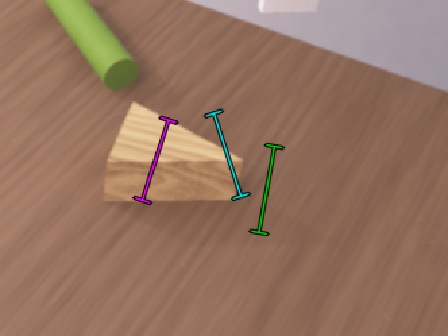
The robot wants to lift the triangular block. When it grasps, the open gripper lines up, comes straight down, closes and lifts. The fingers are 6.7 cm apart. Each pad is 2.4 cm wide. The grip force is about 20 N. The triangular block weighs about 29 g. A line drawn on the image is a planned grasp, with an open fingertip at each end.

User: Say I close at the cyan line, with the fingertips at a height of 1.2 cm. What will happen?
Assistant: It's held firmly, and lifts cleanly.
